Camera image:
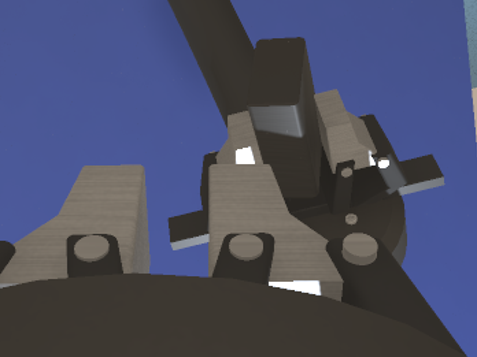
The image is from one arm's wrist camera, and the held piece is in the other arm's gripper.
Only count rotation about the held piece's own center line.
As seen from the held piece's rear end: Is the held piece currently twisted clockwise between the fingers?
no
